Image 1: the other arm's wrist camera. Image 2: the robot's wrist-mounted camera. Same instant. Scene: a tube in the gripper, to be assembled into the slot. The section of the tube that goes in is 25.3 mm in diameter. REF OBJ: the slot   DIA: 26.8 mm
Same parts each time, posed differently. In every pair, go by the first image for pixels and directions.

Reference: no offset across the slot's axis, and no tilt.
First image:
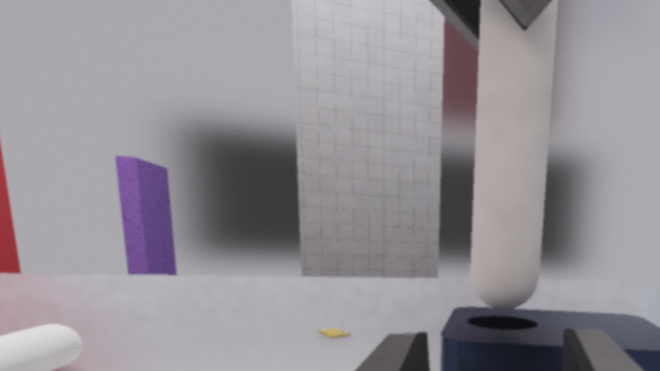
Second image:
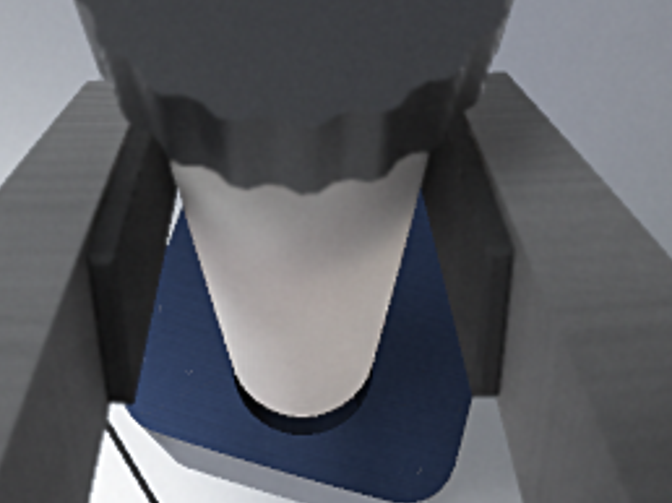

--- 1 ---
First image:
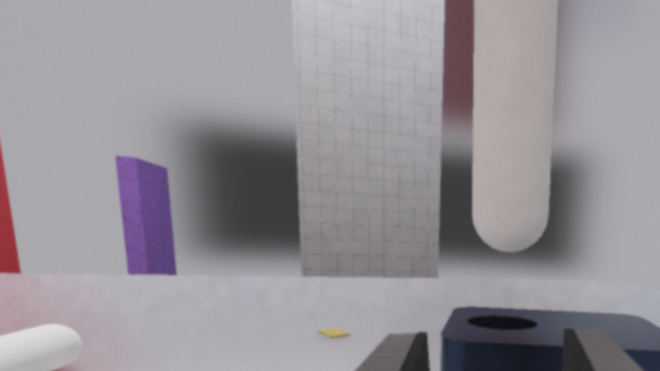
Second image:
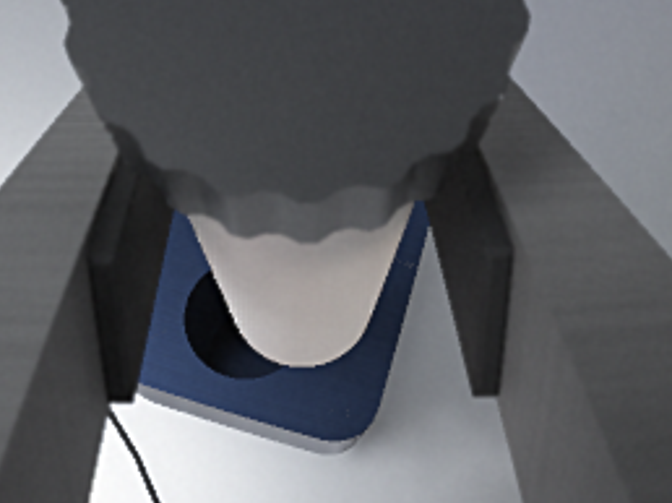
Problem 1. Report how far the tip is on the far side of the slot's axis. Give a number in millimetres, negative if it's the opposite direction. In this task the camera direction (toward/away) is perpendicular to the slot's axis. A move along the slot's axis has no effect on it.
-12.7
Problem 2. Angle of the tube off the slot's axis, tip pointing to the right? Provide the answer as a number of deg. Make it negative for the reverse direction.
+2
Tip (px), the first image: (509, 251)

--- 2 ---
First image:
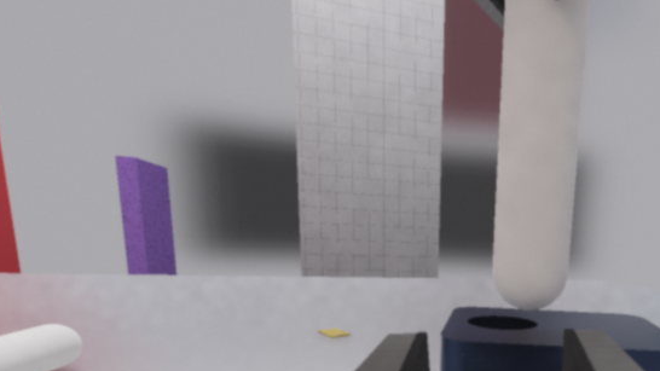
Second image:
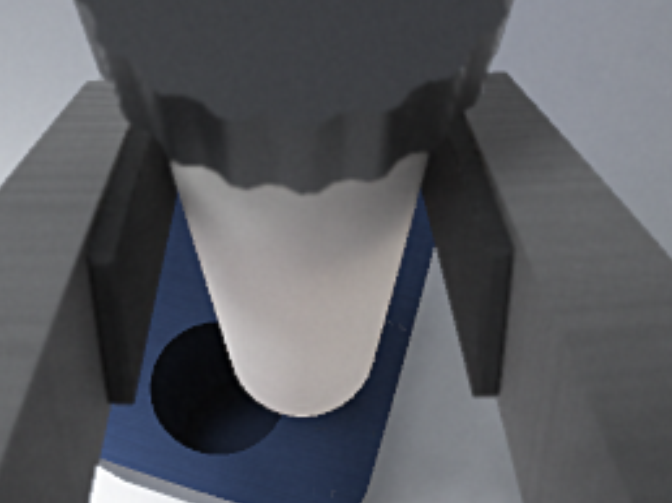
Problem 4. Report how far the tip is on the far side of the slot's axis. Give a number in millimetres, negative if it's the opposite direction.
-14.2
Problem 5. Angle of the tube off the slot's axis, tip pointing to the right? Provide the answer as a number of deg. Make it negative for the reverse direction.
0
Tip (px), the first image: (527, 309)
